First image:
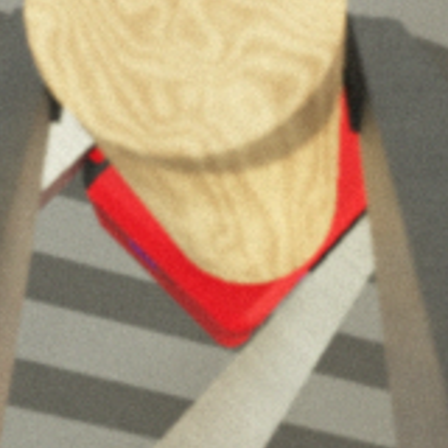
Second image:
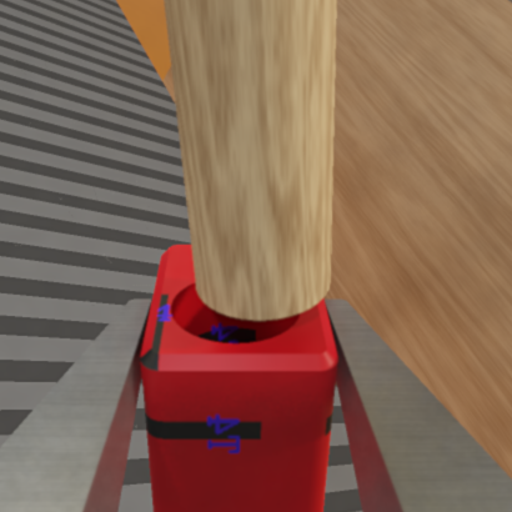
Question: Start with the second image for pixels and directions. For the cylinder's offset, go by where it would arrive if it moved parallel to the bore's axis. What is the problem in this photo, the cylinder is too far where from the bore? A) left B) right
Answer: B
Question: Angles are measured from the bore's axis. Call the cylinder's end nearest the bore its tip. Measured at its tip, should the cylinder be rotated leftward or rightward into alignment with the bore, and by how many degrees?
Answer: Leftward, 4°
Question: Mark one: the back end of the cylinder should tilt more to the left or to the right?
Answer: right
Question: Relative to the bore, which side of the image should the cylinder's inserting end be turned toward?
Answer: Left
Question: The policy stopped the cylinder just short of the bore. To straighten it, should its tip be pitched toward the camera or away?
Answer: Its tip should be pitched toward the camera.
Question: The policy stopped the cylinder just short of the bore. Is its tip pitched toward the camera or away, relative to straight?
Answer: Its tip is pitched away from the camera.
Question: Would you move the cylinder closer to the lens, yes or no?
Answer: No
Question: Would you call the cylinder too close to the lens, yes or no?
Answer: Yes
